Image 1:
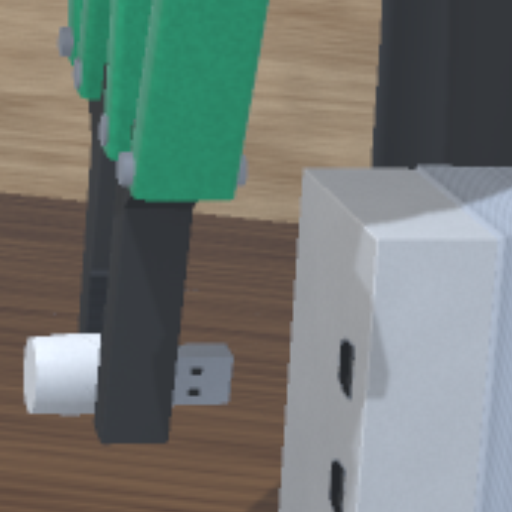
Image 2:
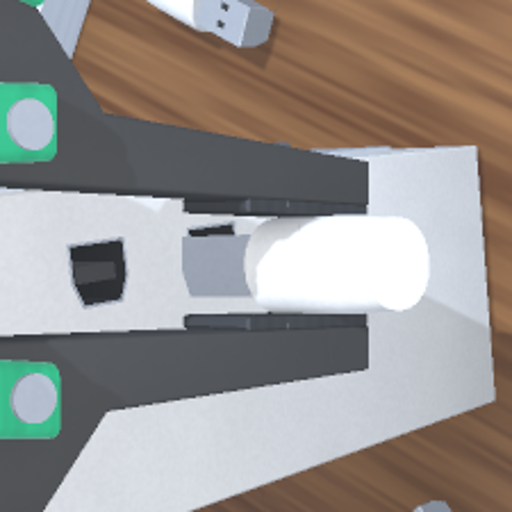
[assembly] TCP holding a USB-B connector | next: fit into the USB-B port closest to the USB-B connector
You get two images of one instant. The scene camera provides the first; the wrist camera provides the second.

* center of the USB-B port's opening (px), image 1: (346, 366)
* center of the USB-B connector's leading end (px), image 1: (226, 370)
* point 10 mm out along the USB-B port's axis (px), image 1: (284, 367)
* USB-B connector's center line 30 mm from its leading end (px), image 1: (31, 375)
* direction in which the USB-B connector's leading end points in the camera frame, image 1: [0.92, 0.00, 0.39]
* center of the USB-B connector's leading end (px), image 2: (205, 267)
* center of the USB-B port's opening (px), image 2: (99, 273)
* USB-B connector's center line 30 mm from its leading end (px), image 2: (396, 263)
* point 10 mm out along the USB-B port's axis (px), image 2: (153, 273)
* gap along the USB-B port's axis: 19.5 mm
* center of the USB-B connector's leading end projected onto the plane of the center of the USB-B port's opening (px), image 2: (98, 266)
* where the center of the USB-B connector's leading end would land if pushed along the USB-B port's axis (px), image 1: (347, 368)
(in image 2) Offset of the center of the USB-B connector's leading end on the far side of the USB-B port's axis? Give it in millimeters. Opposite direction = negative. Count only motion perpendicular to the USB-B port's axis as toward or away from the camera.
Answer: -0.2
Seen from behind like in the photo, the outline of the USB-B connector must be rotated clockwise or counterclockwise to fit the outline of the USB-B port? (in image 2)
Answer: counterclockwise
